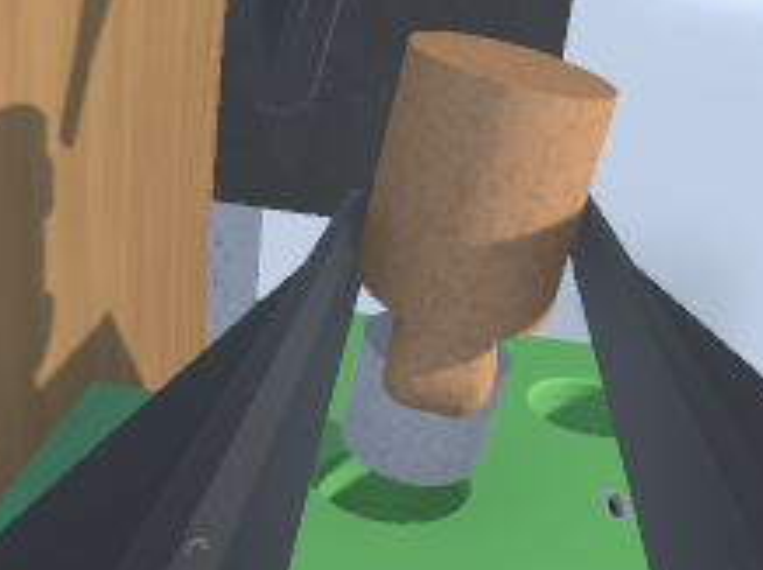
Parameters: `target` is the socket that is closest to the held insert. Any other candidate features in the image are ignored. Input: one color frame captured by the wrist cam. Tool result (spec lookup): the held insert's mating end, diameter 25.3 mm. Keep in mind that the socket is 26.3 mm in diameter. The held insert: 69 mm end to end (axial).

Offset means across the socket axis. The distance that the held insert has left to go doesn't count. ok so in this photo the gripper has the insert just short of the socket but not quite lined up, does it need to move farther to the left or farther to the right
farther to the left
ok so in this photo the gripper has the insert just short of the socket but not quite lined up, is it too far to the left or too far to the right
too far to the right
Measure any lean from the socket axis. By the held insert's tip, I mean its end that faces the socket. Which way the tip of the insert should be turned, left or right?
It should be turned to the right.
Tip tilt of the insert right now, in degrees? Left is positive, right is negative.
+6°
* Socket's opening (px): (391, 478)
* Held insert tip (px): (410, 444)
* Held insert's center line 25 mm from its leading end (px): (444, 320)
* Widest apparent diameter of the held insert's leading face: 137 px
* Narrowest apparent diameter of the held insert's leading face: 72 px
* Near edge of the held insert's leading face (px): (405, 482)
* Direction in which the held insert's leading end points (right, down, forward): [-0.25, 0.92, 0.31]
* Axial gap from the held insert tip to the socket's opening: 6.8 mm
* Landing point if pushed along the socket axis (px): (405, 477)
